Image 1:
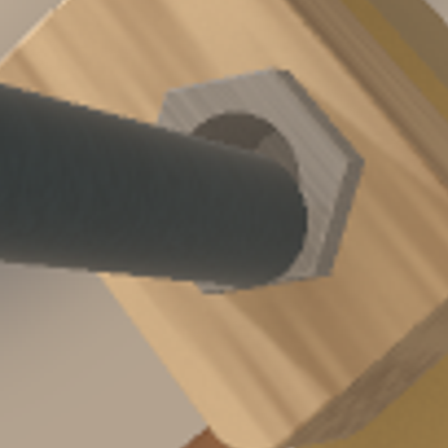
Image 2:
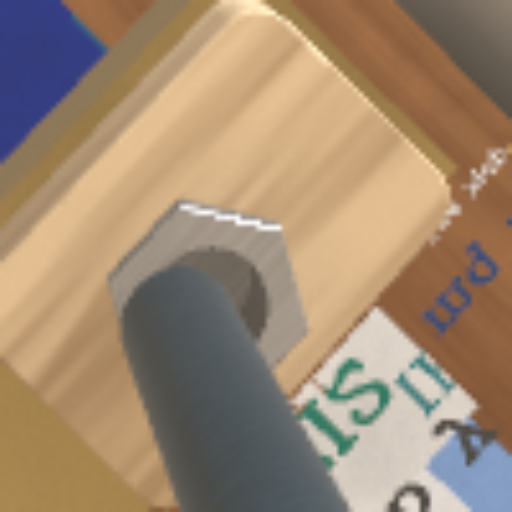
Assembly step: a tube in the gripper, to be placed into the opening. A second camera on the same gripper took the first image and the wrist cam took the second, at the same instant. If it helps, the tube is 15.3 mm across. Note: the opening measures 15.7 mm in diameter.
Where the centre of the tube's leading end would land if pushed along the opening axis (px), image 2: [177, 323]
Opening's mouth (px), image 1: [236, 179]
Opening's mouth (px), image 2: [209, 308]
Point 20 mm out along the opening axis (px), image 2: [223, 340]
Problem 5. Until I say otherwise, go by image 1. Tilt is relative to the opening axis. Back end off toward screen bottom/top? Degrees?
Toward screen top, 2°
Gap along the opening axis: 2 mm
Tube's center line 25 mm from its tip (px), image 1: [165, 203]
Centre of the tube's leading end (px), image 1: [243, 218]
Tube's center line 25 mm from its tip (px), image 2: [201, 377]
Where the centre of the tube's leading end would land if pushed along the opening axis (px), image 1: [249, 219]
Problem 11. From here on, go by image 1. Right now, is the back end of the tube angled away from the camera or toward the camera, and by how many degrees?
Toward the camera, 2 degrees
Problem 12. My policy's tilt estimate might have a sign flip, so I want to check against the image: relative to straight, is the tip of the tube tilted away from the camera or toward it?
The tip is tilted away from the camera.
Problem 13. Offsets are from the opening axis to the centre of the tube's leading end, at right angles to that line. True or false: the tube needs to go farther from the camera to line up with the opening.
True
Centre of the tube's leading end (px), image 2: [178, 326]
